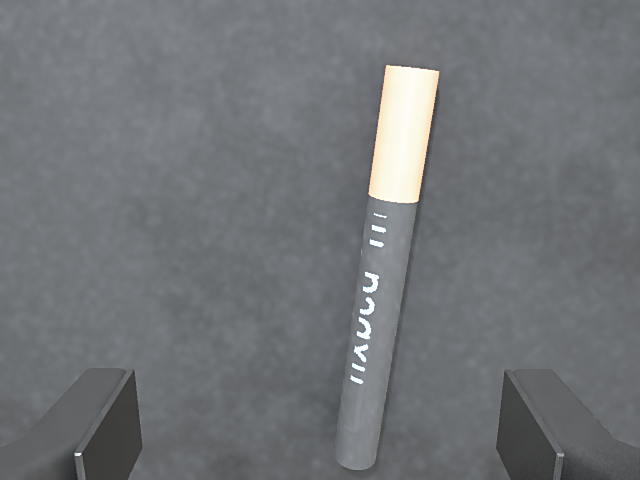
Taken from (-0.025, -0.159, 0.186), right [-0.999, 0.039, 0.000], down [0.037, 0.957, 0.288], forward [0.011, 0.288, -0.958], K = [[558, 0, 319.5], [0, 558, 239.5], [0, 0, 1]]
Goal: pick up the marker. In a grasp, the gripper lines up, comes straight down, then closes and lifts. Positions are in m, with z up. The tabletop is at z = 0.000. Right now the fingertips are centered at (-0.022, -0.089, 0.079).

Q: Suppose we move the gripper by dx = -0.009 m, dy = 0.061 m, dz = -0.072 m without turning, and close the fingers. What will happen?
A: It's held firmly, and lifts cleanly.

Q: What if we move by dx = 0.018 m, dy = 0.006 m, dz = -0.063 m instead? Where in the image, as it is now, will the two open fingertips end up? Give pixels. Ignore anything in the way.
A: (146, 317) and (385, 317)

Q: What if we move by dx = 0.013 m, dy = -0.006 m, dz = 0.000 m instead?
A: (76, 387) and (441, 387)

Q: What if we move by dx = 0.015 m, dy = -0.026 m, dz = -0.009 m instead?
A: (70, 285) and (427, 286)
